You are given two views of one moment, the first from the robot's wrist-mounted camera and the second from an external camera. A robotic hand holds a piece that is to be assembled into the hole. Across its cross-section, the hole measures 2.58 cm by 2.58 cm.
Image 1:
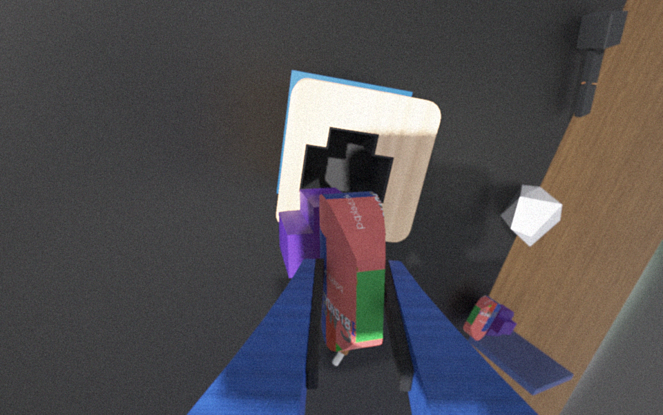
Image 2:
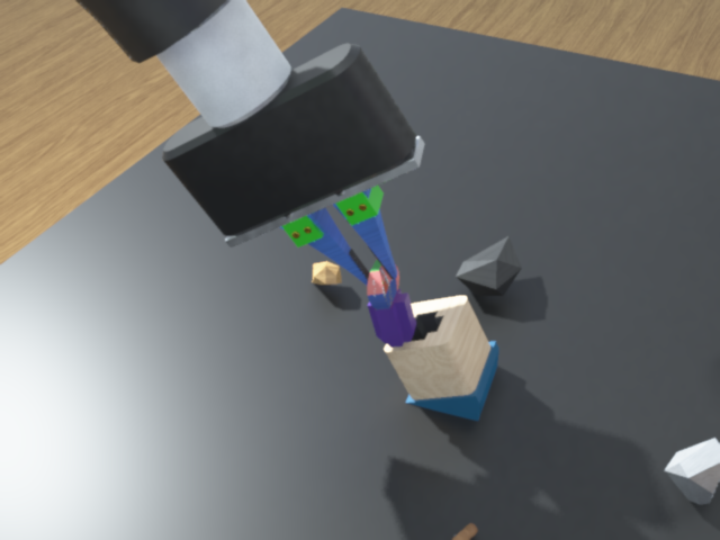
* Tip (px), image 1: (313, 219)
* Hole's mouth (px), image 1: (346, 174)
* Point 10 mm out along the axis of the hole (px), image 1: (350, 184)
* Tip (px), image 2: (399, 340)
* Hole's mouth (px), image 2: (420, 326)
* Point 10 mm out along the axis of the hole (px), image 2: (414, 313)
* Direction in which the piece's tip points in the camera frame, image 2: [0.26, 0.88, 0.40]
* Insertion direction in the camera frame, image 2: [0.43, 0.79, 0.43]
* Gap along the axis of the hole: 3 mm
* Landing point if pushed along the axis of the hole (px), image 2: (401, 344)
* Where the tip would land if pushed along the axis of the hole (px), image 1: (313, 215)

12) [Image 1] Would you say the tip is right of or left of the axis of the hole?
Left

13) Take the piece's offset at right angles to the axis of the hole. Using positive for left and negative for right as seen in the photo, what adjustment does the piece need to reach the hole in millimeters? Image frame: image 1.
-13 mm

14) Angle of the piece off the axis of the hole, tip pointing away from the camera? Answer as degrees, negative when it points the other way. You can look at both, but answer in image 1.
+4

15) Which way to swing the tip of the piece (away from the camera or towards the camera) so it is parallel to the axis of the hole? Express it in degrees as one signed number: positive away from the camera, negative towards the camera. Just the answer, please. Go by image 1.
-4

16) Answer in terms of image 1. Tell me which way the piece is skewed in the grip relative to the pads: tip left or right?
Left

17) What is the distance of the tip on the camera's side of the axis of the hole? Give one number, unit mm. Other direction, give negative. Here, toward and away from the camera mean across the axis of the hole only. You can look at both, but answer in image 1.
-11

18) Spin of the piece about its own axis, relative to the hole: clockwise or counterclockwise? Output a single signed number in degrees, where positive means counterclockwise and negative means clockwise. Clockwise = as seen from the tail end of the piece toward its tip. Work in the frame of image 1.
+9

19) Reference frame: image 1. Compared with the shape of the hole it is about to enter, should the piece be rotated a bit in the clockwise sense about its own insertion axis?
Yes

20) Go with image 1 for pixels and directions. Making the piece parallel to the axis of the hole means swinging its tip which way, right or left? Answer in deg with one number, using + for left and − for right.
-11

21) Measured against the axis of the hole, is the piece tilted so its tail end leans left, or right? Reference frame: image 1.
Right
